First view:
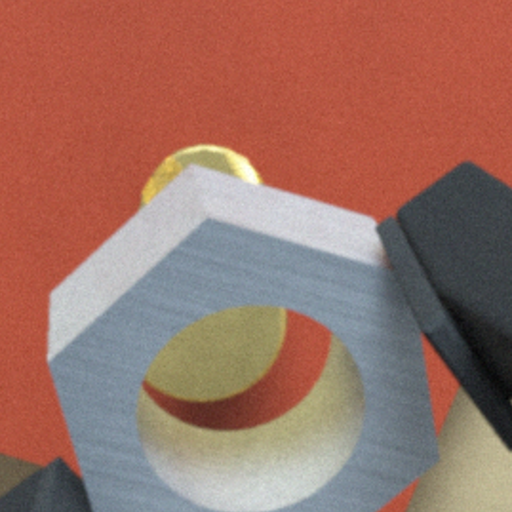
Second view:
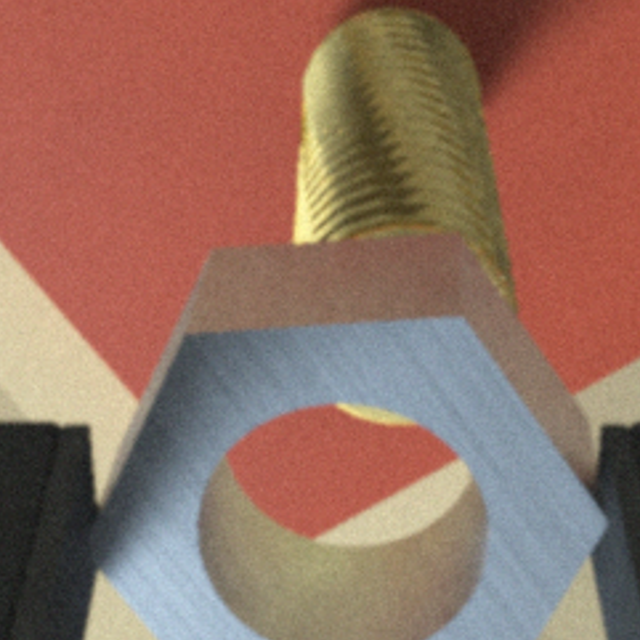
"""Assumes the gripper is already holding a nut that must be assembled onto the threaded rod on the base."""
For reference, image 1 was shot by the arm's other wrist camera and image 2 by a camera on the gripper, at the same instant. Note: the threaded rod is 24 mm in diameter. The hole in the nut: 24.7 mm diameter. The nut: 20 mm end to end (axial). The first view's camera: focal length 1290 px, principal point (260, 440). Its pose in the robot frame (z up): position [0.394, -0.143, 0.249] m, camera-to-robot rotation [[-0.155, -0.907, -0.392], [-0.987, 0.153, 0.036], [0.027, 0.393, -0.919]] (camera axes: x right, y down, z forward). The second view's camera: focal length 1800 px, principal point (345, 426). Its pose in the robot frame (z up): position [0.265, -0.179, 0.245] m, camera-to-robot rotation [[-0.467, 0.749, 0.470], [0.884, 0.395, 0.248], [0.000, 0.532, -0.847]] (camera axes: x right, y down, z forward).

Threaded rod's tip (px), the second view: (404, 332)
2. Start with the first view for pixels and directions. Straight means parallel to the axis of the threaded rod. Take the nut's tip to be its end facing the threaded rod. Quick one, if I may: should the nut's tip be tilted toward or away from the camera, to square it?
Away
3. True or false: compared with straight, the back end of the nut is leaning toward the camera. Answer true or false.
false
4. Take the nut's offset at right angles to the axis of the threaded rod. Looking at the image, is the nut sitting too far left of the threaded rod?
No
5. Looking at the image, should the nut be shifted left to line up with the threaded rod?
Yes
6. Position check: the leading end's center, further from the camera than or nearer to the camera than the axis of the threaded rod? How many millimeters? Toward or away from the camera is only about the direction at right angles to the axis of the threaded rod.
Nearer, 3.9 mm
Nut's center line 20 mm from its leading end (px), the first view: (251, 411)
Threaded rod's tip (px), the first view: (200, 323)
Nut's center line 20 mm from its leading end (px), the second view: (343, 534)
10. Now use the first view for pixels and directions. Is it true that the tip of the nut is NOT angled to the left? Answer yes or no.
no
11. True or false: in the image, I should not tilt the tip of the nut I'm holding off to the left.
True
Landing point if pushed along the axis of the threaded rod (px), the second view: (351, 337)
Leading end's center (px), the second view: (352, 432)
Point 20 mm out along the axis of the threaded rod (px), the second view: (410, 437)
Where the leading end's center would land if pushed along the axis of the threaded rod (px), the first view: (230, 296)
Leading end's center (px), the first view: (231, 340)
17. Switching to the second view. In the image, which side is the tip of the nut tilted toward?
Right
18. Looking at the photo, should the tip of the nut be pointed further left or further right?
It should be pointed further left.
